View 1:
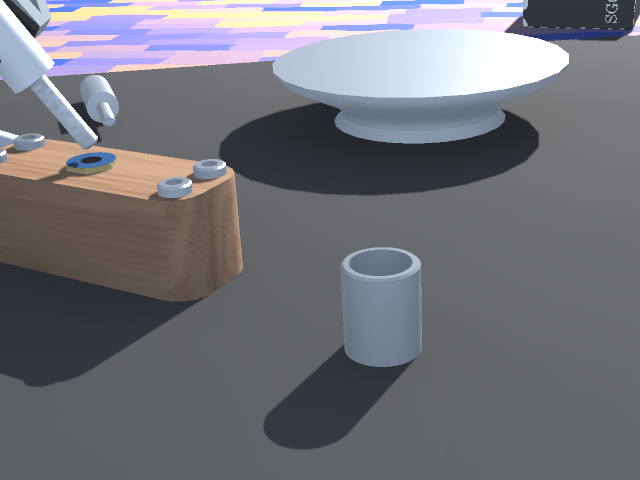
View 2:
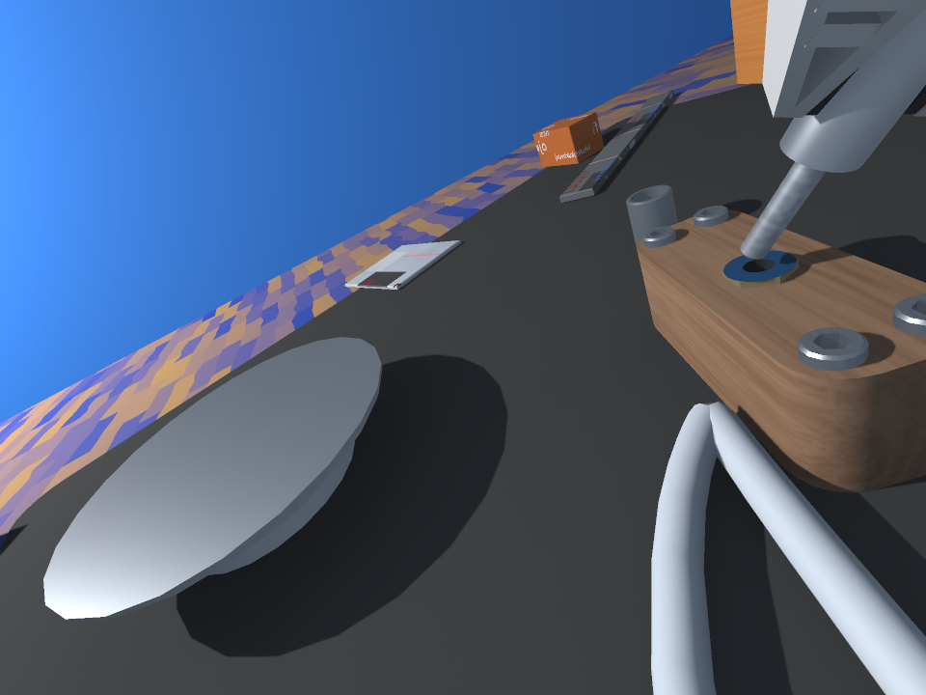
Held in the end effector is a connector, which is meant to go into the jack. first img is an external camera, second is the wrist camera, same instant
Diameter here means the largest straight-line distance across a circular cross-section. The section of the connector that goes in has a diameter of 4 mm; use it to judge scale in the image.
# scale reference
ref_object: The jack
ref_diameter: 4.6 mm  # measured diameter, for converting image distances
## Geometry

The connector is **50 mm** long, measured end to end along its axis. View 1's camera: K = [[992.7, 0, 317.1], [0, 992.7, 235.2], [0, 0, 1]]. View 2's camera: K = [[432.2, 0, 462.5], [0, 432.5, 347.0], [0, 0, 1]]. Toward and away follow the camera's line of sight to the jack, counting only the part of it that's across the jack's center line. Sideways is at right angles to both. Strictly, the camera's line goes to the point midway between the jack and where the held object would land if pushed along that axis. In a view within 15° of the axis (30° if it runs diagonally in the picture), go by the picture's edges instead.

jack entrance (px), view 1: (91, 160)
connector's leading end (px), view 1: (91, 145)
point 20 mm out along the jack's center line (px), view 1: (77, 67)
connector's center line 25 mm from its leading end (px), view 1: (11, 50)
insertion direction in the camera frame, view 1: [0.05, 0.92, 0.39]
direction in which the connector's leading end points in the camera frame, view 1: [0.56, 0.73, 0.40]
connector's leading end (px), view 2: (751, 253)
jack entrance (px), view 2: (758, 265)
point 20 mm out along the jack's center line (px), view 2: (749, 148)
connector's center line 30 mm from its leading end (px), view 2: (890, 49)
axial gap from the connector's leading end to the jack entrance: 3.0 mm
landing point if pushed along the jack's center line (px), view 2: (752, 268)
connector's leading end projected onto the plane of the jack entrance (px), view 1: (93, 158)
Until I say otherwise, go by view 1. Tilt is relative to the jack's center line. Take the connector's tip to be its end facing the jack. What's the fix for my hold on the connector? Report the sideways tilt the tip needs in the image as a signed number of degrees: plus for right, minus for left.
-31°
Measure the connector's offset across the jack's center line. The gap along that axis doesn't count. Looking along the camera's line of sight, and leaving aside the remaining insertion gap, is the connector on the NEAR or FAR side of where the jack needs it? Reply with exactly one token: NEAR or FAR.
FAR
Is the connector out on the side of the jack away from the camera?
Yes
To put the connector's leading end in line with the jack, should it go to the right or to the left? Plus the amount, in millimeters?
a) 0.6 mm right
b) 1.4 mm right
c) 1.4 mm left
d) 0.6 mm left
d
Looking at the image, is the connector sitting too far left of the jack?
No
